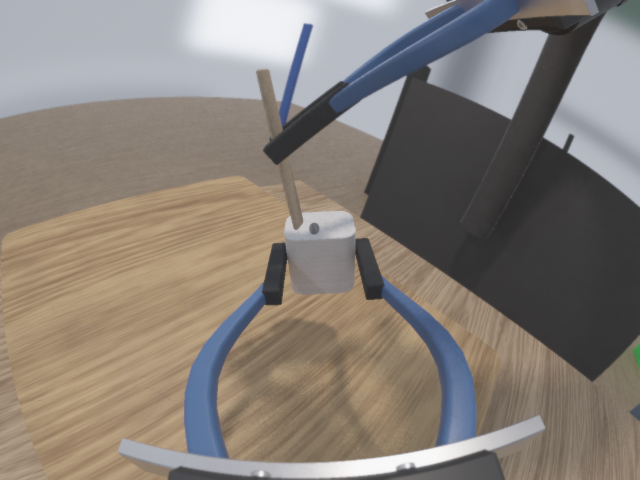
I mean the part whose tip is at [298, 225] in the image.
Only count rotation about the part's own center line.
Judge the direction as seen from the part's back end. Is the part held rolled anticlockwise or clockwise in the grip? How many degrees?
clockwise, 14°

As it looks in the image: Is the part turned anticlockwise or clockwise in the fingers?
clockwise

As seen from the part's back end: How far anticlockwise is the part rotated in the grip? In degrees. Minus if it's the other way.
-14

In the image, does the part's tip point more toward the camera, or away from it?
away

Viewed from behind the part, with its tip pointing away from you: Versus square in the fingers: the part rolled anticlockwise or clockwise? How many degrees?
clockwise, 14°
